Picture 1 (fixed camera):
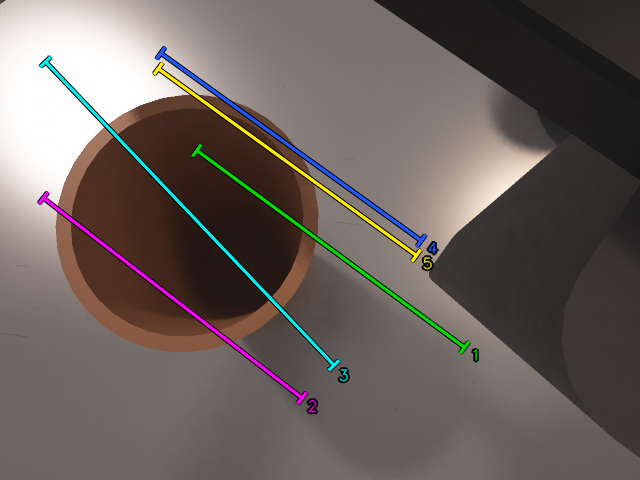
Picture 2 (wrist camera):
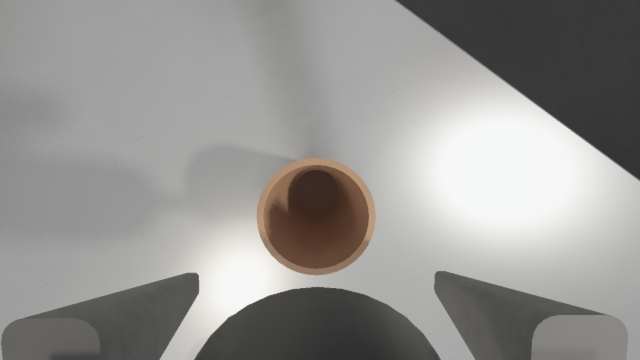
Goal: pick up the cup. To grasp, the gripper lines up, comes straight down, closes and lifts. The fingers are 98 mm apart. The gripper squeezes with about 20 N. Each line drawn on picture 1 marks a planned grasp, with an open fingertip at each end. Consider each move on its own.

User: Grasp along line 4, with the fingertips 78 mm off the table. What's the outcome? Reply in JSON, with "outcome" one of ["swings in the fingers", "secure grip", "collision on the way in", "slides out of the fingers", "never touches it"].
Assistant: {"outcome": "slides out of the fingers"}

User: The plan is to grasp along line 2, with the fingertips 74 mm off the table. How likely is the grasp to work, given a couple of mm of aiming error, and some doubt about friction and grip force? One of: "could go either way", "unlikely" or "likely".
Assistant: likely

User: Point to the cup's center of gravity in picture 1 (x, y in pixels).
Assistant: (227, 251)
